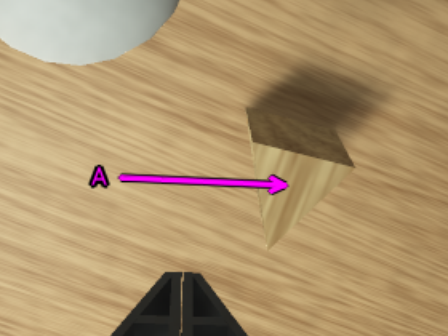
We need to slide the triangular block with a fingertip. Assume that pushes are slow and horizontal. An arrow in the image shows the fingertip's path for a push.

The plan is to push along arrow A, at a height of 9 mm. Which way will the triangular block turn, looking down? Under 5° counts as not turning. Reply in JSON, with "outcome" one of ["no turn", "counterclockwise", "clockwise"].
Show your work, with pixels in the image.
The push goes from [121, 177] to [284, 185].
In the image, it goes mostly right.
The center of mass is at [285, 167]. Projected to the push's height, it's at [282, 159].
The push's line passes below the center of mass.
Pushing right, below the center of mass, turns it counterclockwise.
Answer: {"outcome": "counterclockwise"}
